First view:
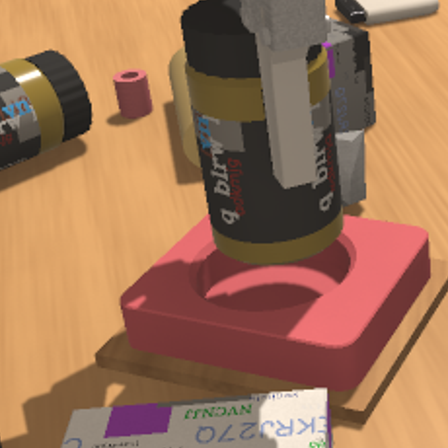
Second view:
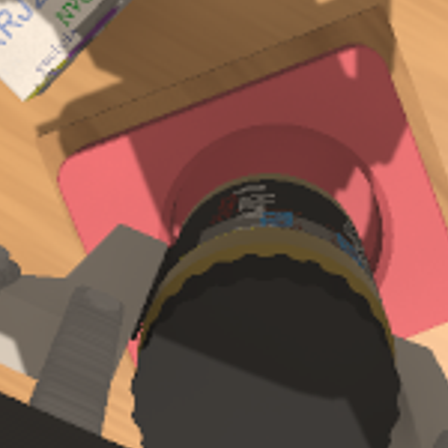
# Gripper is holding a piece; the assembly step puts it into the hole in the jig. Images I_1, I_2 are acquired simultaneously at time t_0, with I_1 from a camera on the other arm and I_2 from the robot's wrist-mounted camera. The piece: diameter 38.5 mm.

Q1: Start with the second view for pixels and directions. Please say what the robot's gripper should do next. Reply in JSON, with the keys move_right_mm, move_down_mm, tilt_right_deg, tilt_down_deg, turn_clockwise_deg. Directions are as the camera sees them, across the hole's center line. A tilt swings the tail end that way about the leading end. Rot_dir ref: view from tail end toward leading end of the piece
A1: {"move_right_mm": 1.5, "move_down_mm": -2.6, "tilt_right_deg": 0, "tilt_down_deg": 0, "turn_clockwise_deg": 0}
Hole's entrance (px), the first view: (273, 262)
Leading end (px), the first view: (279, 233)
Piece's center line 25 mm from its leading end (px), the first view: (269, 159)
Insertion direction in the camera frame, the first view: [0.03, 0.88, 0.48]
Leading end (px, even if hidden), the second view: (268, 263)
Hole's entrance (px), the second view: (276, 239)
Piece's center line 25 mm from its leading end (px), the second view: (267, 301)
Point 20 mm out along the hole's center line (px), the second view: (276, 265)
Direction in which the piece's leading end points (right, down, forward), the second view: [0.03, -0.02, 1.00]
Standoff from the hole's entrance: 0.9 cm
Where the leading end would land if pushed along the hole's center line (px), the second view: (268, 251)
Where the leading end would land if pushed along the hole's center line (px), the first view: (283, 260)
